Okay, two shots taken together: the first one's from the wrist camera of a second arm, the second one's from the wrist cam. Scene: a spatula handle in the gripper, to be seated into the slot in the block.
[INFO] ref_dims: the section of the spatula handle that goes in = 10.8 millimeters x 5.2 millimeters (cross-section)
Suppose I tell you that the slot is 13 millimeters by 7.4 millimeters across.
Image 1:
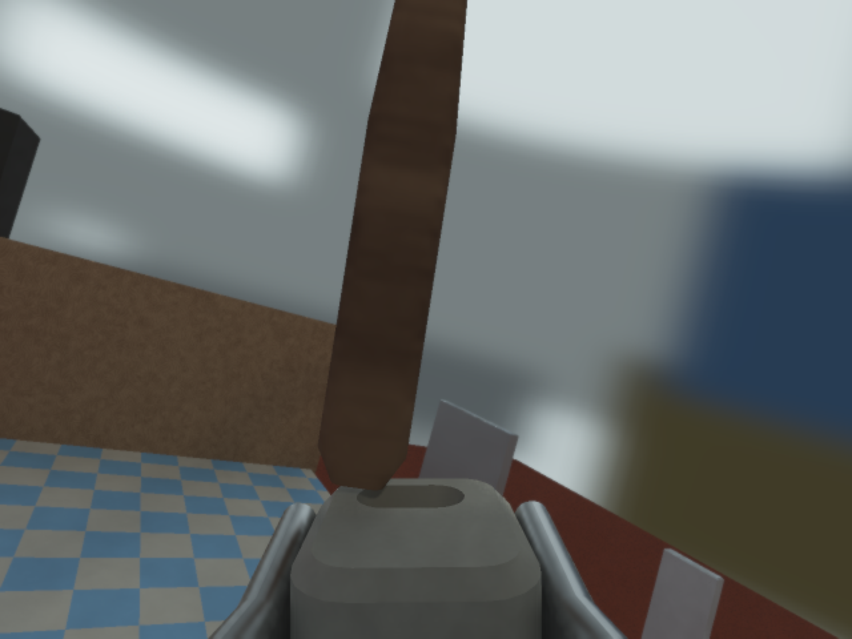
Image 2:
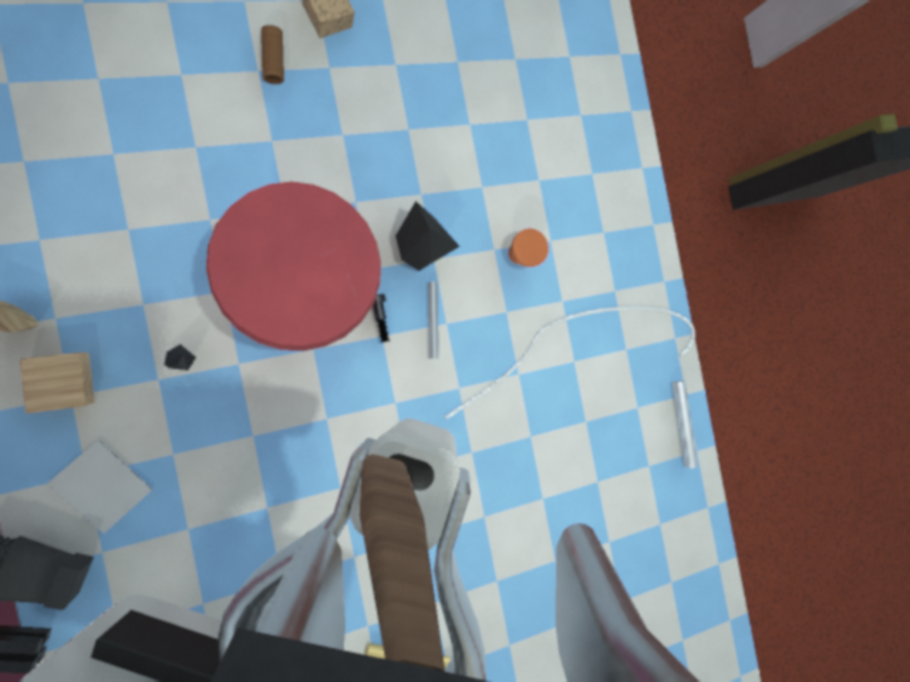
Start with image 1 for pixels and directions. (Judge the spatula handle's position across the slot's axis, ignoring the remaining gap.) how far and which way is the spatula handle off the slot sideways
6.4 mm left
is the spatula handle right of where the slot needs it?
no
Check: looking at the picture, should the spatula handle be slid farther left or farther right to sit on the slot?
Farther right
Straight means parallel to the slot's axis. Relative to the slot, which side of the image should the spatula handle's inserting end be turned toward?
Right
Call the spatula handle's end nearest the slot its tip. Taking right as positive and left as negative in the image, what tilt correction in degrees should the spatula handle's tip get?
9°
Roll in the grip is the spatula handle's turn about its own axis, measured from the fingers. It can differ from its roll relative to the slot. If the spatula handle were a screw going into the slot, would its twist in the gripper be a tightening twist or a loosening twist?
It would be a tightening twist of 17 degrees.
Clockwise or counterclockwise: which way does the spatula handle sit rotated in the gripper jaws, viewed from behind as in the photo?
Clockwise
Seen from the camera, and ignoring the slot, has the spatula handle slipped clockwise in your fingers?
Yes
